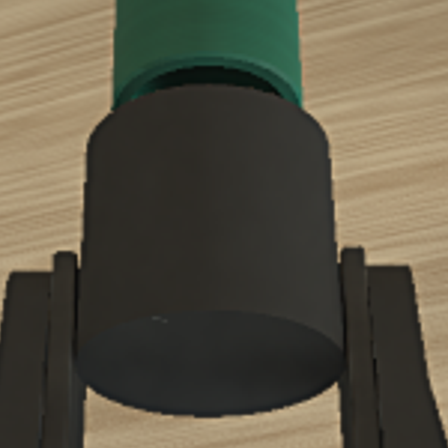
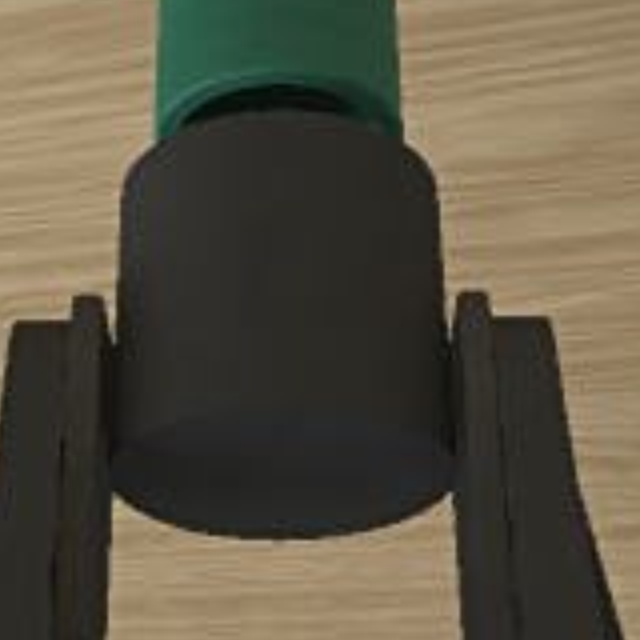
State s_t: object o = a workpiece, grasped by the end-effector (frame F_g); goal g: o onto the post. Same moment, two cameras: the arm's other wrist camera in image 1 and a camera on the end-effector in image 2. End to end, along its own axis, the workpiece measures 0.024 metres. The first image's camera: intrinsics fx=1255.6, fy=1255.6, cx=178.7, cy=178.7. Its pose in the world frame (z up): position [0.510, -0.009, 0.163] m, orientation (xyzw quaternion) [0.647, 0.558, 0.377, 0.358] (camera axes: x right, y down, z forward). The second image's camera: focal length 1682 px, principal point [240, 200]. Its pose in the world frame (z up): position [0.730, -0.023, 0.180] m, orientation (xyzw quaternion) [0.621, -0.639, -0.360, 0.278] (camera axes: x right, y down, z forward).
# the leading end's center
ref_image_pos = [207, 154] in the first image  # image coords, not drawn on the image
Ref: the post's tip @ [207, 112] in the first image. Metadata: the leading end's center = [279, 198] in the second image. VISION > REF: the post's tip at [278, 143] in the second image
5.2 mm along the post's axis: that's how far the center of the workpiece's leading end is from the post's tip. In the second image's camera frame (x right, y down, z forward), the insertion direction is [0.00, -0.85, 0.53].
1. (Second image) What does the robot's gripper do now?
It's lined up and straight, so slide it straight on.
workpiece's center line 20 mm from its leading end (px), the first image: [209, 332]
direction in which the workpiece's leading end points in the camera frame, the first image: [0.00, -0.85, 0.53]
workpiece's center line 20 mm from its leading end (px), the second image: [281, 432]
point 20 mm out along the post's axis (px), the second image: [280, 368]
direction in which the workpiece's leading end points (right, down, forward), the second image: [0.00, -0.85, 0.53]
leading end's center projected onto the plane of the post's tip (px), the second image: [278, 143]
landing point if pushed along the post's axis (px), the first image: [207, 112]
